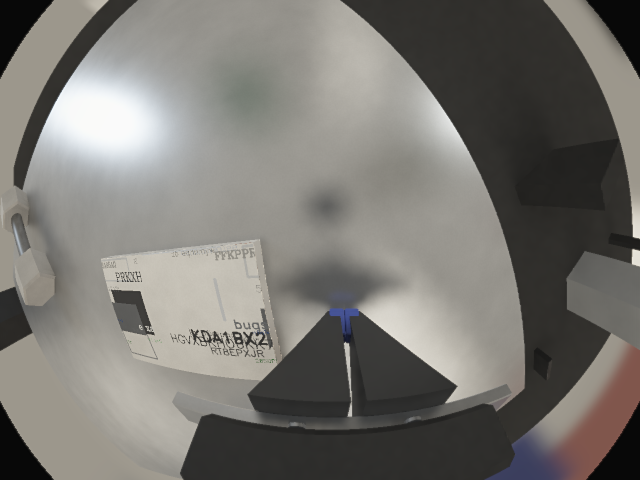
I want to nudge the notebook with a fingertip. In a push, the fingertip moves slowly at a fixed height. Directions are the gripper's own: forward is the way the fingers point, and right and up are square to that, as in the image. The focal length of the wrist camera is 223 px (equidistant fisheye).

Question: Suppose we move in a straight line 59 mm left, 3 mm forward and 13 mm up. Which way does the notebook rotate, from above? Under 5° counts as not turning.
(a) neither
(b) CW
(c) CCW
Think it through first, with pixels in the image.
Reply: The push goes from (343, 313) to (233, 285).
In the image, it goes mostly left.
The center of mass is at (175, 315).
The push's line passes above the center of mass.
Pushing left, above the center of mass, turns it counterclockwise.
Answer: c

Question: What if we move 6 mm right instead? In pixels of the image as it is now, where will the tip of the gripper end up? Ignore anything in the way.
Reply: (355, 313)

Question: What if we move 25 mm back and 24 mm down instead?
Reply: (343, 377)
